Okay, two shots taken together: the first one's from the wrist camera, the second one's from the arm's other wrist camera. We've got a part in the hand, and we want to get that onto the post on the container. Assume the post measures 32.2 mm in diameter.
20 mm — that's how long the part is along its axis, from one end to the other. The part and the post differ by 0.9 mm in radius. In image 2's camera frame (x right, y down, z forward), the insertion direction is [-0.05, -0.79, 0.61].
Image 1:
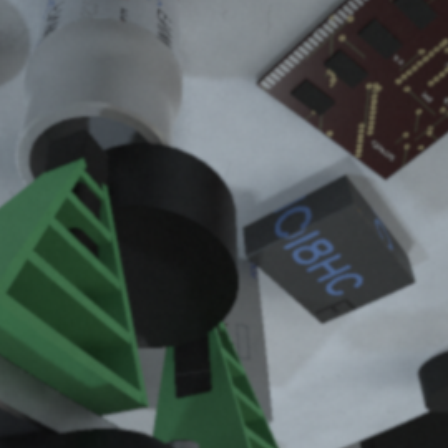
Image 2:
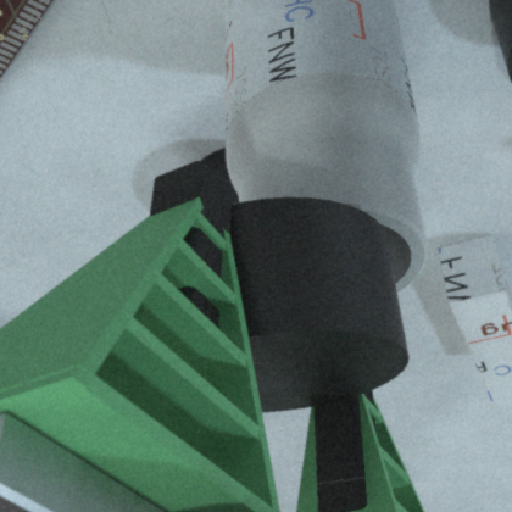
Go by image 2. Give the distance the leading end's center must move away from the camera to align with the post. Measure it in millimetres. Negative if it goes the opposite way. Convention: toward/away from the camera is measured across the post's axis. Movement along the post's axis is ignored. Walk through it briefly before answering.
Image 2: leading end at [270, 255], post at [334, 264]
Image 1: leading end at [147, 217], post at [93, 167]
Let g be the gap along the axis, d the offset away from image 2's camera, and s the offset to the right in image 2
s ≈ -10.3 mm
In image 2 it looks -2.4 mm out along the axis: 0.83 g + 0.55 d + 0.02 s = -2.4
In image 1 it looks 8.9 mm out along the axis: 0.69 g - 0.71 d + 0.15 s = 8.9
Solving: g = 4.3 mm, d = -10.5 mm
=> 10.5
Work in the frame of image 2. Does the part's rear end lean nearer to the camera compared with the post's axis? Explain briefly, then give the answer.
If it were straight, the part would be seen about 55° from end-on
It's seen about 64° from end-on
Its rear end leans 64 - 55 = 9° further from the camera, so its leading end points nearer to the camera
=> no
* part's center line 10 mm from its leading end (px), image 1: [142, 249]
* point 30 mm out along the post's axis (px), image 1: [79, 288]
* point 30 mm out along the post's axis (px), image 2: [350, 432]
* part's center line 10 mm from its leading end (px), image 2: [277, 314]
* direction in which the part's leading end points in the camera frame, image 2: [-0.11, -0.87, 0.48]
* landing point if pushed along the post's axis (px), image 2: [269, 232]
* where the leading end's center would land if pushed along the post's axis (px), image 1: [147, 202]
